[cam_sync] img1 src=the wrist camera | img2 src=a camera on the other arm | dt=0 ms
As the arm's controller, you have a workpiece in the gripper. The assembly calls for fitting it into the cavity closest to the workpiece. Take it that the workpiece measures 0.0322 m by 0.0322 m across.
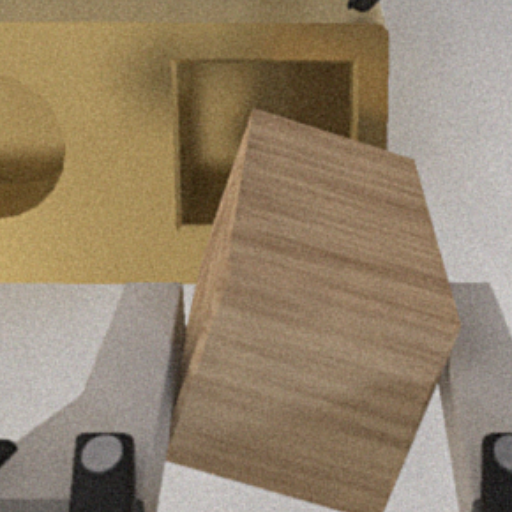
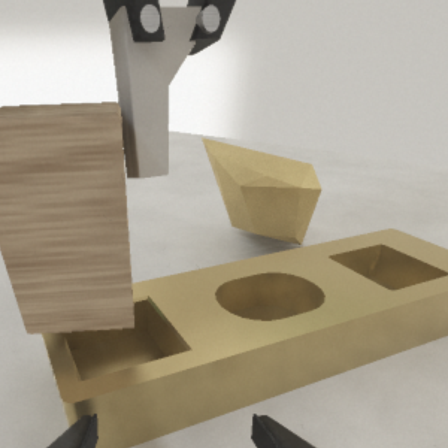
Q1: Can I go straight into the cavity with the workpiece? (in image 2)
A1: No. Turn the workpiece 19° anticlockwise, as seen from its back end. Move the workpiece 10.0 mm to the right and 6.4 mm toward the viewer. Then guide it straight in.
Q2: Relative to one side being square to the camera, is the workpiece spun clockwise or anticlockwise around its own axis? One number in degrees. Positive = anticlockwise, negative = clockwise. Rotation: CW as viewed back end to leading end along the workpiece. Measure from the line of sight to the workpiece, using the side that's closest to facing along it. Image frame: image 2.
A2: -9
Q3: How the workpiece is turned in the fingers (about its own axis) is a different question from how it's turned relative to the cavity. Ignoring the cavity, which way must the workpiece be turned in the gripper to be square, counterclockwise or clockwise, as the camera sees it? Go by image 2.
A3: It must be turned counterclockwise in the gripper.
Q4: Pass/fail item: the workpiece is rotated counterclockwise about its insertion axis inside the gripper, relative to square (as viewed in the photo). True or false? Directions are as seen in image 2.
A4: False
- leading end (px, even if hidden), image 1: [307, 205]
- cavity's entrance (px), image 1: [265, 147]
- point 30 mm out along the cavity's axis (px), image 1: [255, 221]
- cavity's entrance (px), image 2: [119, 332]
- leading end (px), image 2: [85, 304]
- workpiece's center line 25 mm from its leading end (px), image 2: [72, 230]
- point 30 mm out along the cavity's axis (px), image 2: [111, 246]
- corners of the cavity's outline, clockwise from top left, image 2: [57, 317], [147, 297], [188, 348], [81, 378]
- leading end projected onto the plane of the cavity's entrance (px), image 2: [88, 324]
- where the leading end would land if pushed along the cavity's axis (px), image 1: [307, 186]
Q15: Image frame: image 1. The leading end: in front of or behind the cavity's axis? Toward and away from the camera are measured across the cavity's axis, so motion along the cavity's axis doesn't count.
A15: behind
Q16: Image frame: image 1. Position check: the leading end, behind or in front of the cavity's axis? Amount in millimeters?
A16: 7.7 mm behind
